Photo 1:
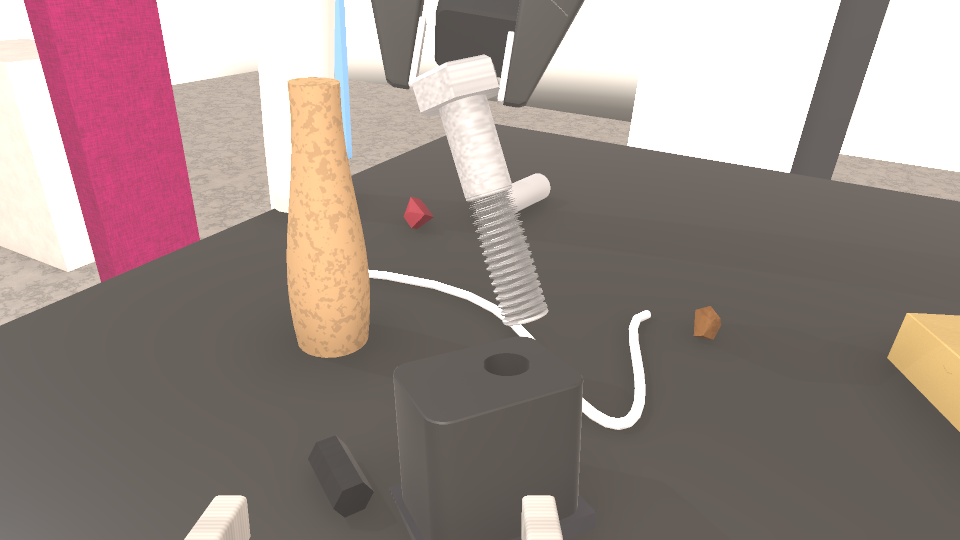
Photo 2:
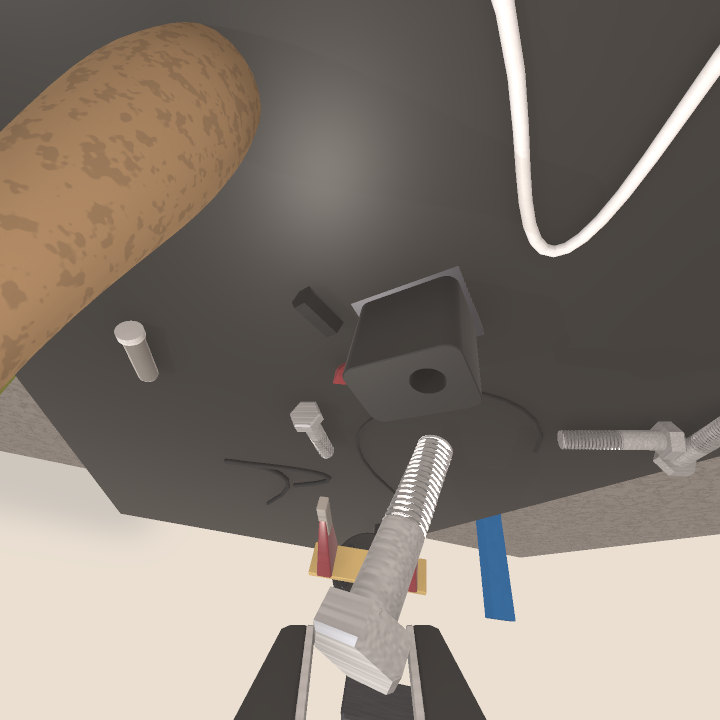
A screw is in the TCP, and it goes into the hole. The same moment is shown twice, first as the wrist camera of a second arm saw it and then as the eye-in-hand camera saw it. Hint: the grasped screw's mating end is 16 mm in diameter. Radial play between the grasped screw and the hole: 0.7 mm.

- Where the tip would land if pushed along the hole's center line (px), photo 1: (525, 385)
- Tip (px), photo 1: (526, 317)

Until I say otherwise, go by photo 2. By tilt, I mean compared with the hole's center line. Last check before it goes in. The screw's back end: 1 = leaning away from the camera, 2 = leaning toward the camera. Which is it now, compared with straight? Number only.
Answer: 2
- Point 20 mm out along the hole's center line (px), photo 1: (506, 313)
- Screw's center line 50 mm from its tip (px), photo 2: (395, 550)

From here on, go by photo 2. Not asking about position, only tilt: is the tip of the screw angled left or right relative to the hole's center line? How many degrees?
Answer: Right, 15°

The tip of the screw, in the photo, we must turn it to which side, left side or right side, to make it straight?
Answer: left
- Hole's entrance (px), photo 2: (427, 381)
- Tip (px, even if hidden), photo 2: (435, 447)
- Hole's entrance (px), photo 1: (506, 364)

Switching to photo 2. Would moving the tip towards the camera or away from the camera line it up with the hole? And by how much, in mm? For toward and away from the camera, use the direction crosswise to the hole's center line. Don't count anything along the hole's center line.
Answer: Towards, 16 mm

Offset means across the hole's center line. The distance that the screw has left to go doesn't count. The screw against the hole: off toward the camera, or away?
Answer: away
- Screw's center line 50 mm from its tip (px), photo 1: (482, 169)
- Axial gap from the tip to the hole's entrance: 25 mm
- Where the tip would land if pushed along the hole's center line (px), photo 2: (436, 403)
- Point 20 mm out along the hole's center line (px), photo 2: (426, 416)

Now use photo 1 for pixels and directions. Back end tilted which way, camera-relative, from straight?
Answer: Away from the camera.

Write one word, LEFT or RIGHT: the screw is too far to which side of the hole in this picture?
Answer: RIGHT

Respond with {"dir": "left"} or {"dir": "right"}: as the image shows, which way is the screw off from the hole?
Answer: {"dir": "right"}
